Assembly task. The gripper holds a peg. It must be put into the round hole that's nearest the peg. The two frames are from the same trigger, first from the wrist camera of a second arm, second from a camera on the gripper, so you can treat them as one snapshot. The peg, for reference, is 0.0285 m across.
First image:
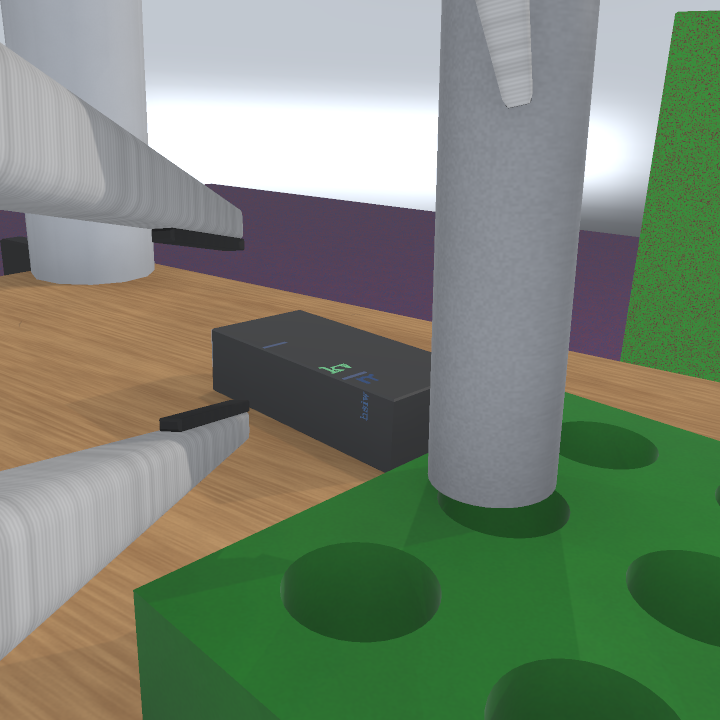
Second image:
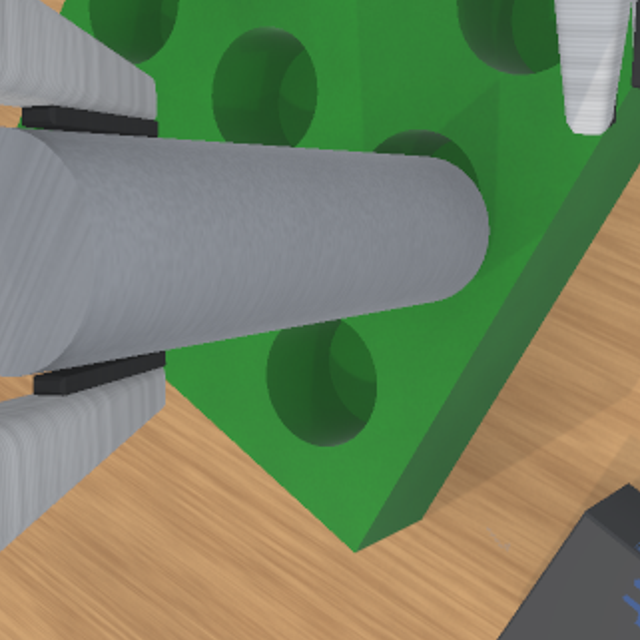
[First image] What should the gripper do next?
Tilt the peg's rear end 2° right, pivoting on its tip. Move the peg 3.1 mm right and 5.4 mm to the near side. Then guide it straight in.
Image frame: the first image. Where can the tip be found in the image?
(491, 476)
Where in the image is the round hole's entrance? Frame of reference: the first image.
(502, 502)
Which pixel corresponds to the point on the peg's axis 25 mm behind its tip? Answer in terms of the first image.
(497, 371)
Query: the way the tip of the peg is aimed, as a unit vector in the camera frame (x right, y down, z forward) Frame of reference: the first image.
[0.00, 0.95, 0.32]
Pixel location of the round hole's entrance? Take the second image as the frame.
(415, 202)
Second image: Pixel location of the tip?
(421, 229)
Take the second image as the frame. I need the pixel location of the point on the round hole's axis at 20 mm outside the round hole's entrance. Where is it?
(362, 202)
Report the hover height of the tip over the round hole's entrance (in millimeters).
3.1
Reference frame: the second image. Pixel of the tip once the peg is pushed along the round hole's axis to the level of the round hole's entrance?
(429, 229)
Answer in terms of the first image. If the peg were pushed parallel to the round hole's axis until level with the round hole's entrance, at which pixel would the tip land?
(490, 488)
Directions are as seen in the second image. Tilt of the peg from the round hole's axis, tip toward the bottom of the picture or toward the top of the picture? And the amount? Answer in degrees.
0°
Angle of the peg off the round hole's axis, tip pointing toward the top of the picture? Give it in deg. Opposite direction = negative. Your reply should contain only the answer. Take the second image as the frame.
0
